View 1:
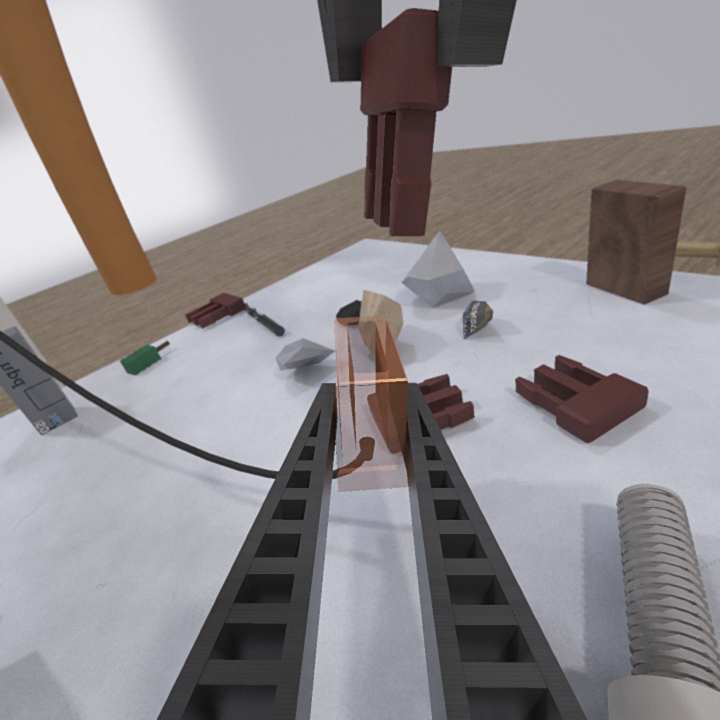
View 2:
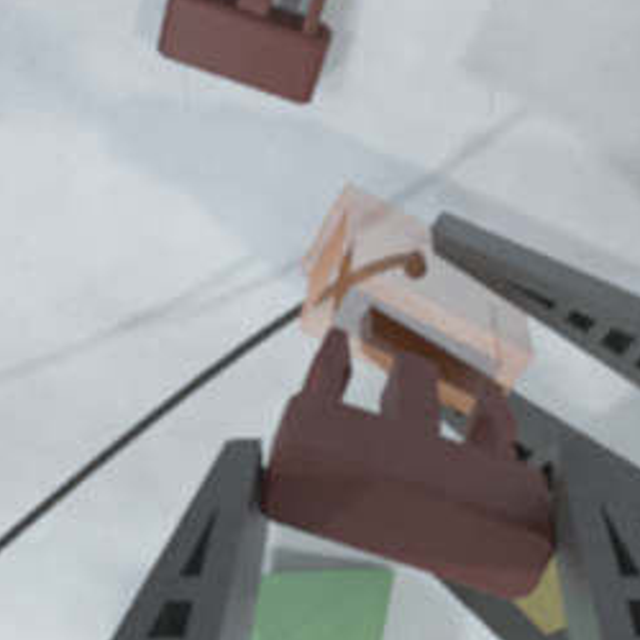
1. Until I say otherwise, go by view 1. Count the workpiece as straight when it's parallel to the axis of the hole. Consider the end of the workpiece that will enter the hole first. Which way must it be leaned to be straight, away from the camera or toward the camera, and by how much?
Away from the camera, 2.1°
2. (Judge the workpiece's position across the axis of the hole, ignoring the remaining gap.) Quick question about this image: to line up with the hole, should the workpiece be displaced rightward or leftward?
It should be displaced leftward.
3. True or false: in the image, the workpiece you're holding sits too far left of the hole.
False
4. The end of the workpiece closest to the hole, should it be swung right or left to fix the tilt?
It should be swung right.
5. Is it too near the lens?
No
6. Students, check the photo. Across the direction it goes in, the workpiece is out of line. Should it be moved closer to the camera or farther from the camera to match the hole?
Closer
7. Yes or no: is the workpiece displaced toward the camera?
No
